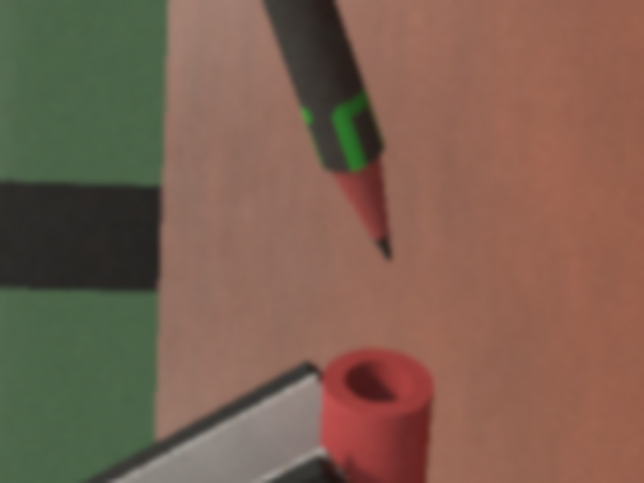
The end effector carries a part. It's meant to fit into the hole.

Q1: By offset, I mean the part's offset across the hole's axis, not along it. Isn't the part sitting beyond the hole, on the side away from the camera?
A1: No

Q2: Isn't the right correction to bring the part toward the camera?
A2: No

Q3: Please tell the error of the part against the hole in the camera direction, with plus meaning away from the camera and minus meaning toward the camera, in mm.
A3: -3.1 mm

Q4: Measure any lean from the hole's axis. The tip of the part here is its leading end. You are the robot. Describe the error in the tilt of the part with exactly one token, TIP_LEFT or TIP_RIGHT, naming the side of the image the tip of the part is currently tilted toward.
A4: TIP_RIGHT

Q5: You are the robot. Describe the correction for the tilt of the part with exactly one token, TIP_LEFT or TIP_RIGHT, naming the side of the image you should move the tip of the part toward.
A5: TIP_LEFT

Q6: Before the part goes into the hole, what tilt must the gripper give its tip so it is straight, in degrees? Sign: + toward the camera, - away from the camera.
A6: +4°
